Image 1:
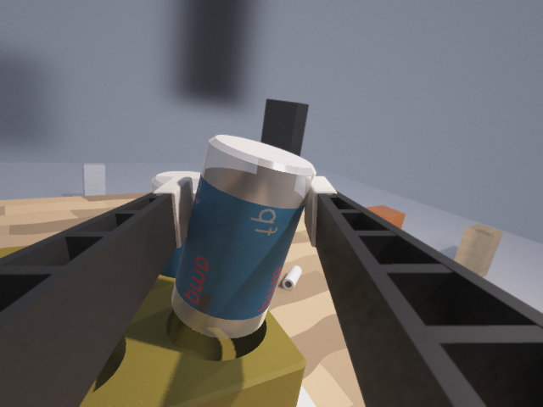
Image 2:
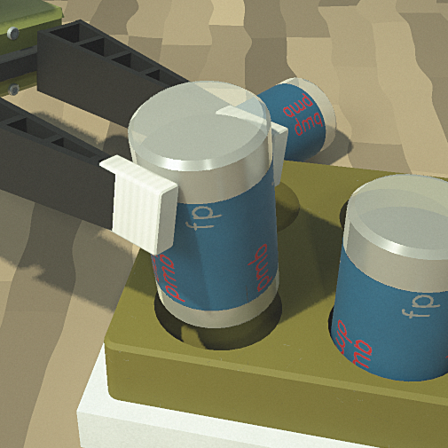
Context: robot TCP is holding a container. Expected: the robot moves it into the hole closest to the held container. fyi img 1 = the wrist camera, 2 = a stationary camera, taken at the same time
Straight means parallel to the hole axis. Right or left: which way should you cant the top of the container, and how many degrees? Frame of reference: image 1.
Left, 8.7 degrees

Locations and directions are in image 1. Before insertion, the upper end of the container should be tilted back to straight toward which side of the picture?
Left
